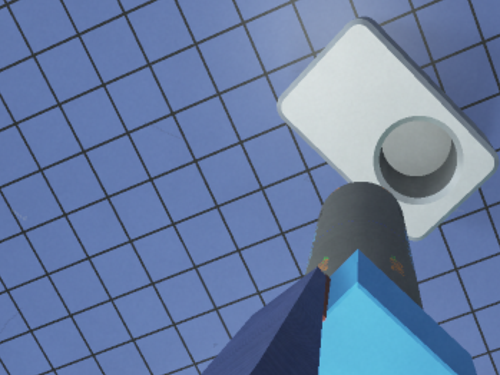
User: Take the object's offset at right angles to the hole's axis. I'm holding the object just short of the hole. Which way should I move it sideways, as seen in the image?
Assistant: Right.
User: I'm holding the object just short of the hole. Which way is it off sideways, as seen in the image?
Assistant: Left.
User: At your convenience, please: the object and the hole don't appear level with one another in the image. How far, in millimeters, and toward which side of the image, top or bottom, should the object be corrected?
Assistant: Toward the top, 14 mm
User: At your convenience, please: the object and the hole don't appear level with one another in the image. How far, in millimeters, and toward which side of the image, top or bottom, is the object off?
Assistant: Toward the bottom, 14 mm
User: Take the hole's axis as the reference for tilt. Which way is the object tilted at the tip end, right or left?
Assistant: Left
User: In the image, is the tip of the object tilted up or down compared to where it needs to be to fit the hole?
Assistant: down
